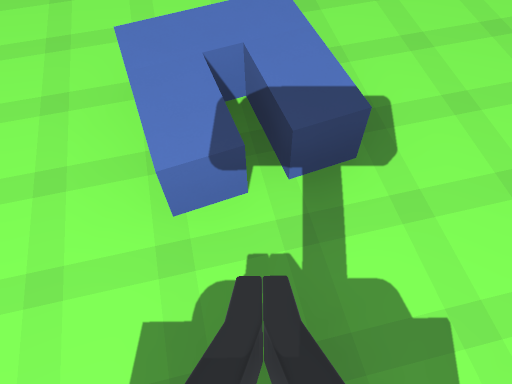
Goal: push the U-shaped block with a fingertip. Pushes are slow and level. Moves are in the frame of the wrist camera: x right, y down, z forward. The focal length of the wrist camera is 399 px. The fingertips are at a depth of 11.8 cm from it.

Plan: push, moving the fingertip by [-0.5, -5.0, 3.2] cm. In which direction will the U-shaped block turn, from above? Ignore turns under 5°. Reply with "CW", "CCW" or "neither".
neither

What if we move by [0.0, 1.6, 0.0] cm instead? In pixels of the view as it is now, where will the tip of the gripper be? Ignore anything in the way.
[262, 350]

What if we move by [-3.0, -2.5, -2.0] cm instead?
[142, 217]

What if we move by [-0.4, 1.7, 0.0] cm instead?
[247, 353]

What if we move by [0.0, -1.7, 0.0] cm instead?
[262, 237]

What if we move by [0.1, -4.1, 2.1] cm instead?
[265, 163]

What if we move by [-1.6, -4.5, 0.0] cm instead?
[208, 143]
